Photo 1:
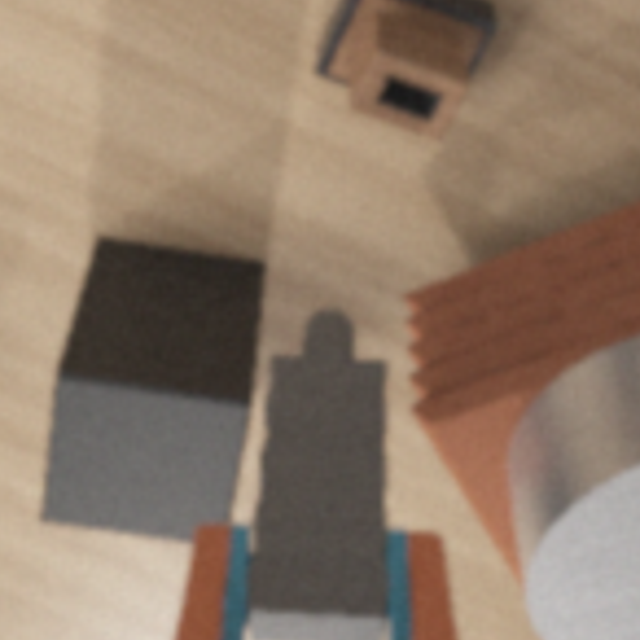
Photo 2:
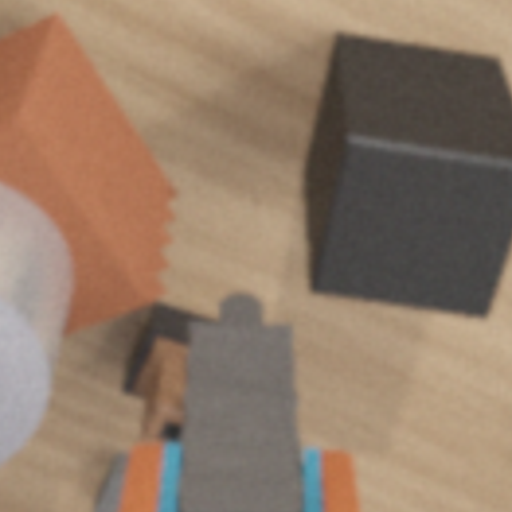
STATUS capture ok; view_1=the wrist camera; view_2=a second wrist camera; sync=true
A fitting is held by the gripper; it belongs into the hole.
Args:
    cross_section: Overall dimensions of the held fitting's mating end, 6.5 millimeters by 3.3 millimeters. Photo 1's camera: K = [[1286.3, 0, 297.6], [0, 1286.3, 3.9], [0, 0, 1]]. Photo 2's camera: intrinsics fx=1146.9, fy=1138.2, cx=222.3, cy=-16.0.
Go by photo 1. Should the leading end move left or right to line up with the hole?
right

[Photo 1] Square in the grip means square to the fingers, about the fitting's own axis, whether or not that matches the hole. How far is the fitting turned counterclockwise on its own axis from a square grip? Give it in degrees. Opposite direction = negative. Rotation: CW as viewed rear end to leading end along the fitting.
0

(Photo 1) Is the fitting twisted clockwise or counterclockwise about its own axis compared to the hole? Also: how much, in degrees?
21° counterclockwise

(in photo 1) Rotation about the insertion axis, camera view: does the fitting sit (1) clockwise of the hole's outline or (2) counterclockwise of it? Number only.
2

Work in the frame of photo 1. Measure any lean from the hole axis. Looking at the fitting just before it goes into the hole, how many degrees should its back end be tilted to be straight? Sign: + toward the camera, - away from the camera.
+6°

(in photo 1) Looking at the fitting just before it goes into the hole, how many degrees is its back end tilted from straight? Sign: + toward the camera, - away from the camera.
-6°

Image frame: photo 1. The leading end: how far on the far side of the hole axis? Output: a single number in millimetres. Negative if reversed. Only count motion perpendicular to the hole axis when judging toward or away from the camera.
30.7

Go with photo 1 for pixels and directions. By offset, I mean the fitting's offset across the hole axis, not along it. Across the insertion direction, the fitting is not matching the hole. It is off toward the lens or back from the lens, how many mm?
Back from the lens, 30.7 mm.
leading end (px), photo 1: [330, 313]
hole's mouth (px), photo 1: [409, 98]
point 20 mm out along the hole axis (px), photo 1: [417, 190]
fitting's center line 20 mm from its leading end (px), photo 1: [324, 436]
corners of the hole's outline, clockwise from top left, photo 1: [389, 76], [441, 96], [429, 120], [377, 101]
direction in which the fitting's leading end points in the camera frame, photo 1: [0.06, -0.52, 0.85]
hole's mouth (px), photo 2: [183, 435]
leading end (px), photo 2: [240, 297]
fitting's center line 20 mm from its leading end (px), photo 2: [240, 386]
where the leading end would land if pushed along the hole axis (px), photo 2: [241, 287]
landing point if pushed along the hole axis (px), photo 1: [330, 302]

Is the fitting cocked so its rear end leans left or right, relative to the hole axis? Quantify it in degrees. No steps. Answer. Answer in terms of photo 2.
1° right
